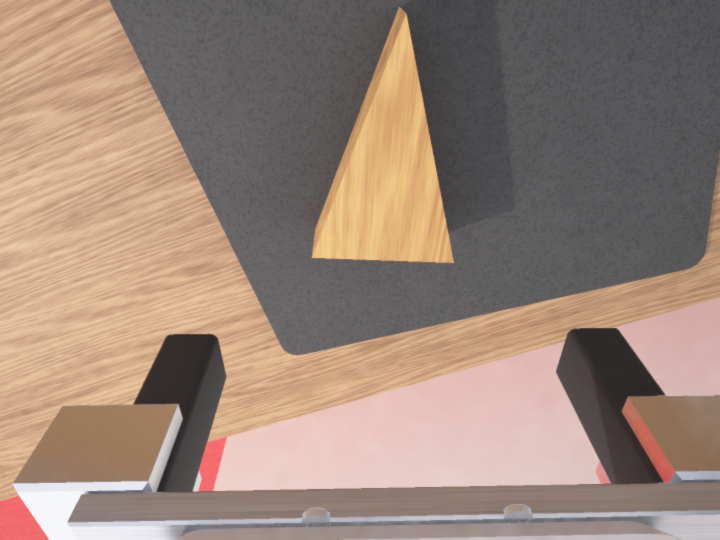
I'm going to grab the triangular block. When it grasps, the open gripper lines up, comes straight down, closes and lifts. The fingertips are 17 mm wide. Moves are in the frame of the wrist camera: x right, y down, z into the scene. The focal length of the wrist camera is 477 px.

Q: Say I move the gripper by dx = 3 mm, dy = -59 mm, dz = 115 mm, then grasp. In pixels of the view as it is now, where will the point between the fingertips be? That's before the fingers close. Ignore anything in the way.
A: (383, 200)

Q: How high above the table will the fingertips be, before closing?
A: 18 mm

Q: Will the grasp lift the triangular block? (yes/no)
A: yes
